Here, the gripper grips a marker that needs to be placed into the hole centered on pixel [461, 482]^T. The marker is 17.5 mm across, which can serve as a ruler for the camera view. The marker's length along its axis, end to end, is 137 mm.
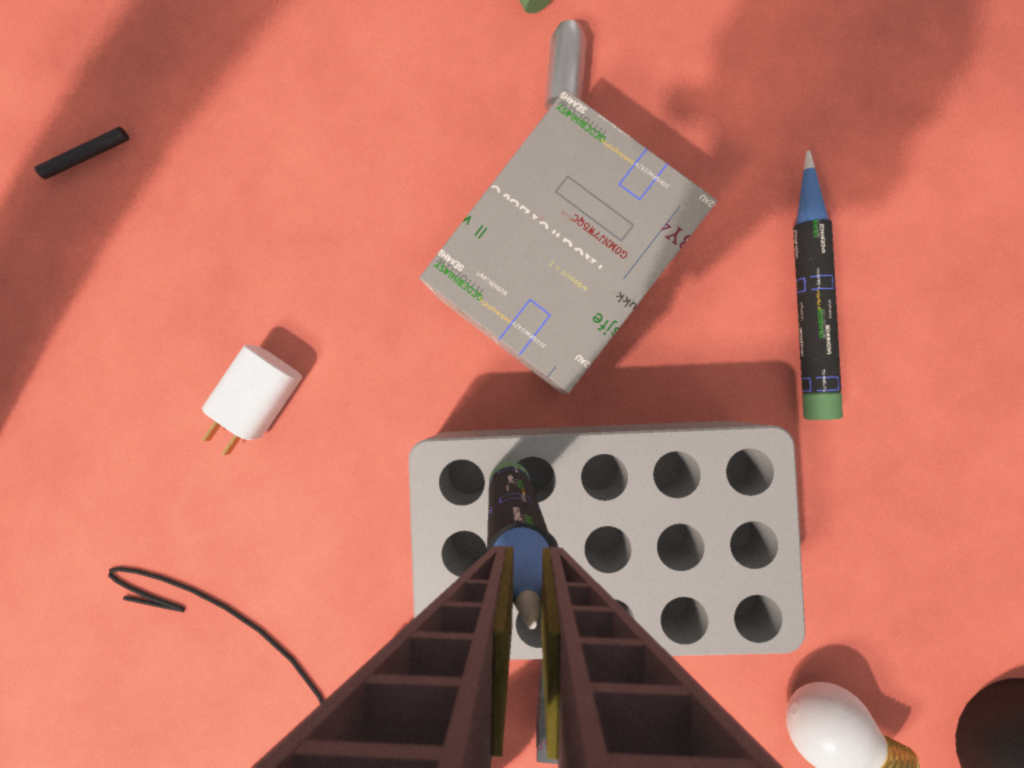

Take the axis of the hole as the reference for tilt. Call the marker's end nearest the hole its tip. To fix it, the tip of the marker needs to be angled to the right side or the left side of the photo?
It needs to be angled to the right side.
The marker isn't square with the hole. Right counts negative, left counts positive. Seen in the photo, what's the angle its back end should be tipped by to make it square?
4°
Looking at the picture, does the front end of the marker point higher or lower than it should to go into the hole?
higher
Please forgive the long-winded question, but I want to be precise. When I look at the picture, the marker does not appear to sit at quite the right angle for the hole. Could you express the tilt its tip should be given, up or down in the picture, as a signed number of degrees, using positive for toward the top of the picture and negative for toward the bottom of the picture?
-3°
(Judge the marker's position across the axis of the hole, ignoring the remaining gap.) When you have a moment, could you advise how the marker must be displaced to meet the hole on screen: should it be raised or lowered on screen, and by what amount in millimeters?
Lowered, 0.7 mm
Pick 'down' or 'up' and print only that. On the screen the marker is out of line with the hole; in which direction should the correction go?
down
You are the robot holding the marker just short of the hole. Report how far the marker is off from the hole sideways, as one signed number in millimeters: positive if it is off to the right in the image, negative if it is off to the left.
+20.6 mm
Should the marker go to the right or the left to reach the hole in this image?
The left
